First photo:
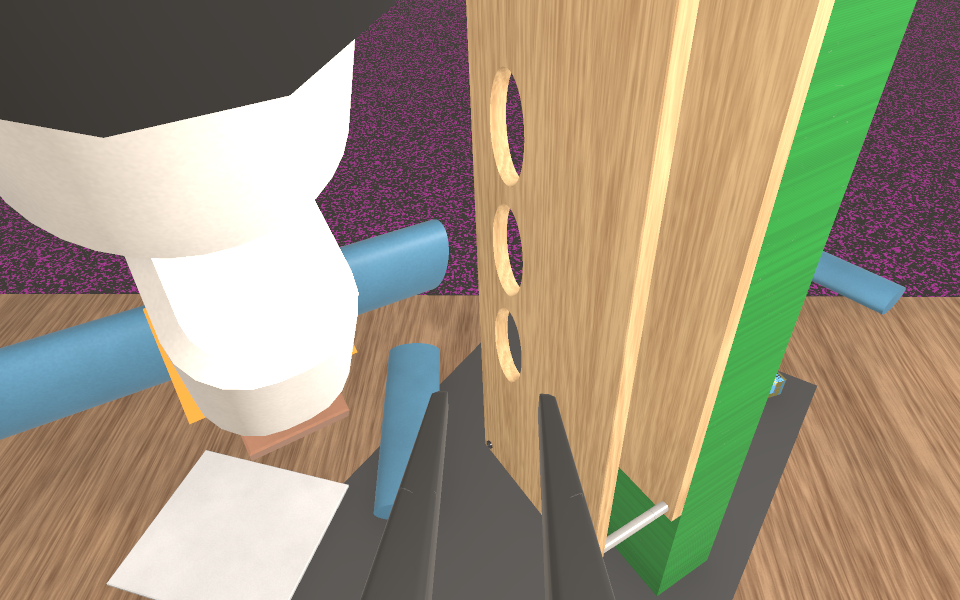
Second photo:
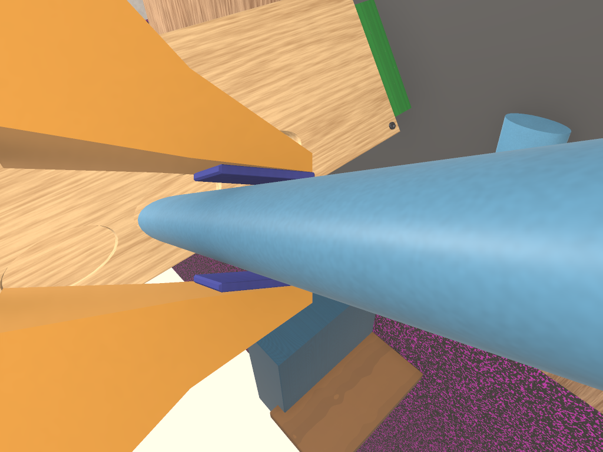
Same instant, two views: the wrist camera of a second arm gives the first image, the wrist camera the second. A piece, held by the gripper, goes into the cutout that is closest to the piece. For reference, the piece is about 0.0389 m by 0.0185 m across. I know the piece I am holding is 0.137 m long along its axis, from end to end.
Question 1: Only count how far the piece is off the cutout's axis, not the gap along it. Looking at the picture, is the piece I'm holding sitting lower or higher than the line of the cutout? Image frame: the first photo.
higher
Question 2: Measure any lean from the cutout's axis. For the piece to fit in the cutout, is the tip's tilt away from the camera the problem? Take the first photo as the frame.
Yes
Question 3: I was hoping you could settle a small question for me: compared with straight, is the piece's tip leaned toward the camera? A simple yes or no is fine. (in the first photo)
No
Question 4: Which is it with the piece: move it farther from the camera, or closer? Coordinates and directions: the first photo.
Move it closer to the camera, 0.9 mm.
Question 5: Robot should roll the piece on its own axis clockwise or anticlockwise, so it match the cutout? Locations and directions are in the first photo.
anticlockwise
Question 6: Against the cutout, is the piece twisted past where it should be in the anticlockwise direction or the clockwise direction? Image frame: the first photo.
clockwise
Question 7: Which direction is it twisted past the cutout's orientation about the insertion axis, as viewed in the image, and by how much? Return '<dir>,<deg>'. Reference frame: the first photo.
clockwise,29
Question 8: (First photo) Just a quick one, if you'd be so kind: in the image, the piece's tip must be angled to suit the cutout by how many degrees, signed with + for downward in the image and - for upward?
-3°
